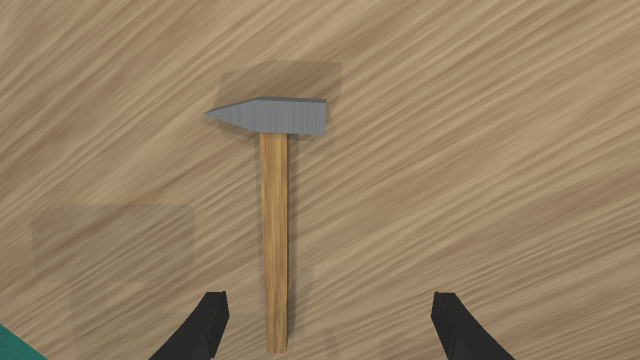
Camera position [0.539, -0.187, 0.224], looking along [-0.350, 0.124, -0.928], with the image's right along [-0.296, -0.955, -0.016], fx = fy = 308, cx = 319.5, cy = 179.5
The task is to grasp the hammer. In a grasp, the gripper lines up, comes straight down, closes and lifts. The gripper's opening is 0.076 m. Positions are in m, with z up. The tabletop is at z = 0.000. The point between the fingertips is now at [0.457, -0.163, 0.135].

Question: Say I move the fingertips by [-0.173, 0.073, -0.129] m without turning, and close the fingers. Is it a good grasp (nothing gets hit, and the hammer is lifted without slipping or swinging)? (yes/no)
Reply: no
